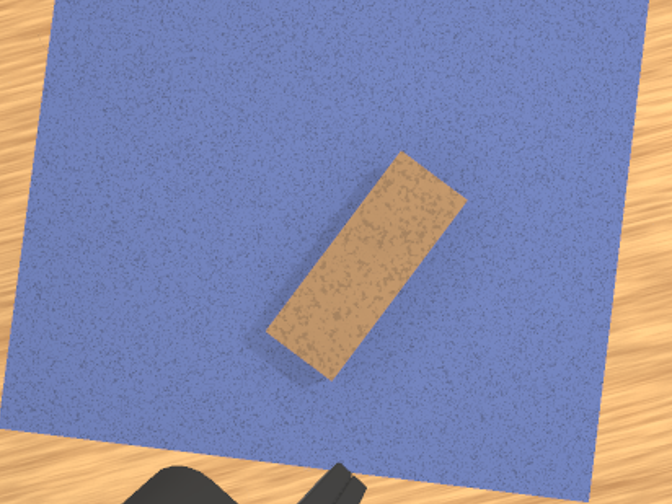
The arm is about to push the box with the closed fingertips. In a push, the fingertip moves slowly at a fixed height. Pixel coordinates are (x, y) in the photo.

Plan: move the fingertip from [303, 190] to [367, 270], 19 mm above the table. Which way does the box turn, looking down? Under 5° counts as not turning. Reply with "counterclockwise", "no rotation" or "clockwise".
no rotation

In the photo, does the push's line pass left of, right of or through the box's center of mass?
Through it

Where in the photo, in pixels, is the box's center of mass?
[368, 265]
